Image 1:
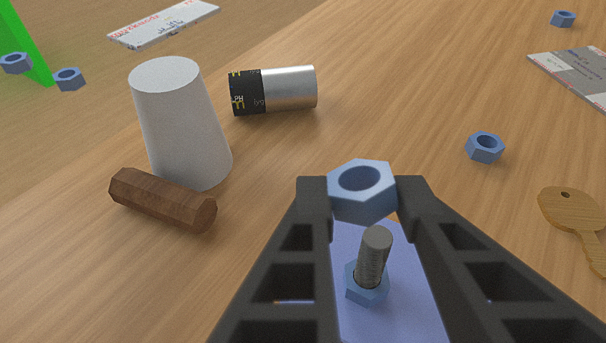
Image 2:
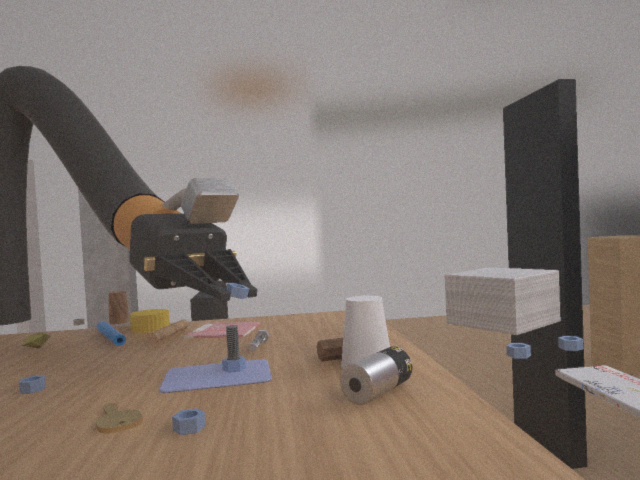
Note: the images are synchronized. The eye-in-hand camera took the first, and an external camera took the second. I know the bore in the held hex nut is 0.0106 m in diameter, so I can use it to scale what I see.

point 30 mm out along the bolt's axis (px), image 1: (396, 171)
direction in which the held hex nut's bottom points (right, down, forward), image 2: [-0.28, 0.96, 0.04]
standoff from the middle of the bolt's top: 23.1 mm
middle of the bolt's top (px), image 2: (231, 326)
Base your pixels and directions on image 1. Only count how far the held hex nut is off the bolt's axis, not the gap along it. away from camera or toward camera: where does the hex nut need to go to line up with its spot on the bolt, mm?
away from camera, 7.3 mm
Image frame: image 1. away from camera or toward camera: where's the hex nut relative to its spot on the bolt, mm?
toward camera, 7.3 mm
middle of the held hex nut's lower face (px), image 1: (364, 203)
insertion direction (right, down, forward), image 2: [0.05, 1.00, 0.04]
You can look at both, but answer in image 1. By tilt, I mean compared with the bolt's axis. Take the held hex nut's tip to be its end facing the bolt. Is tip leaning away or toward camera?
toward
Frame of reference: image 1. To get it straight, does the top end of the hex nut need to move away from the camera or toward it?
Toward
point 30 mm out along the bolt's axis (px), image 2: (229, 289)
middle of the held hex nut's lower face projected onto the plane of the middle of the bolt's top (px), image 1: (354, 250)
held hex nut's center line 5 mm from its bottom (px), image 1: (361, 188)
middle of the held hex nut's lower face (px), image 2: (235, 295)
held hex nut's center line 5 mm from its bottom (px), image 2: (237, 290)
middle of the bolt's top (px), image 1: (378, 236)
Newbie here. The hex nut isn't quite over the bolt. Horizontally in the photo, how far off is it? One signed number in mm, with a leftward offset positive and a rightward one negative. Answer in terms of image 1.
+6.0 mm
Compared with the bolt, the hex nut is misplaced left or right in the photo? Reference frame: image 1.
Left
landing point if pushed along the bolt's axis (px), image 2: (237, 323)
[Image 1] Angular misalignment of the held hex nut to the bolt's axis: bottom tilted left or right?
right
